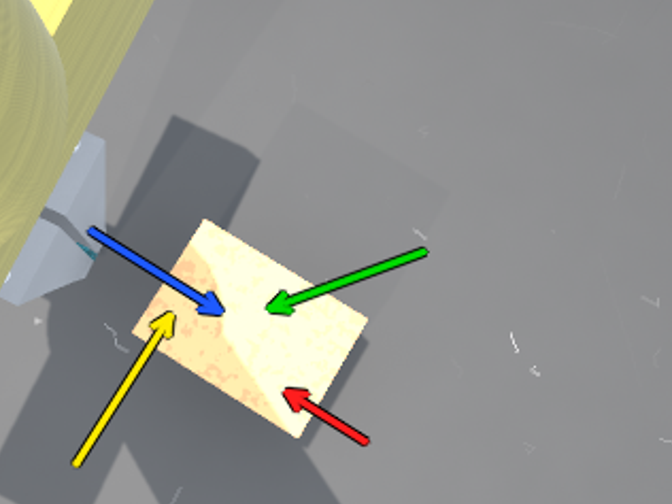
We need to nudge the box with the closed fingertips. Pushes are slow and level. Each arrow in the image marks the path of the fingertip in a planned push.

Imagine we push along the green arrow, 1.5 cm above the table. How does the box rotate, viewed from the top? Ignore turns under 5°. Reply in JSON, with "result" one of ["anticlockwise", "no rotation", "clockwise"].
{"result": "no rotation"}
